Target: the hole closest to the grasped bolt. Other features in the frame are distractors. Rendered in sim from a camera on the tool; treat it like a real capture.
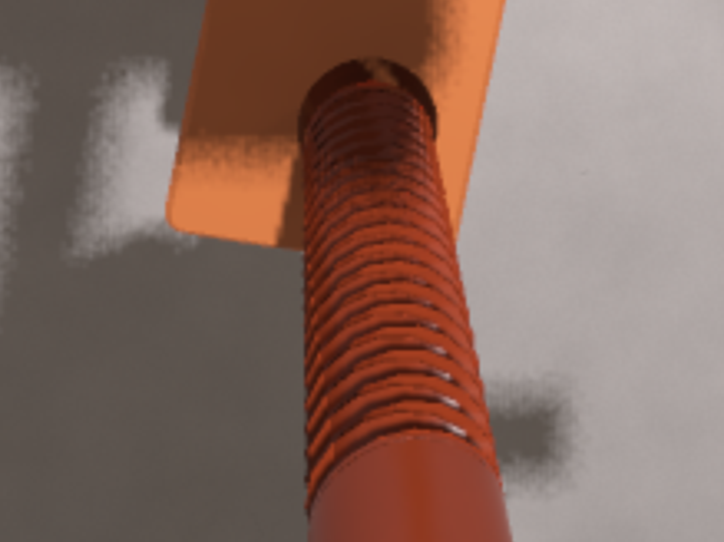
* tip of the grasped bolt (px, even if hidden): (367, 139)
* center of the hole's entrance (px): (367, 127)
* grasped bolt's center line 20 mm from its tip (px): (380, 257)
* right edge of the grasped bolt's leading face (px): (426, 134)
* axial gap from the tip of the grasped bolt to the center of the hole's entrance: 1.8 mm
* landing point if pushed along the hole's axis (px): (367, 131)

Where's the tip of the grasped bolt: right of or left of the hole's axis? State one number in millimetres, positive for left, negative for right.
0.0

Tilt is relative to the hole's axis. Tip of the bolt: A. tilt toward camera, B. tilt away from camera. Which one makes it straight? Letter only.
B

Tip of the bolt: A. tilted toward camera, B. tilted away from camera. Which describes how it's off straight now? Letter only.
A

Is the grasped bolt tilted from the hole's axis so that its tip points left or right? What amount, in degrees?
3° left

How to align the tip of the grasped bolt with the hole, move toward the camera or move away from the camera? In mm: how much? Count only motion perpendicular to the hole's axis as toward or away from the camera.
0.5 mm toward
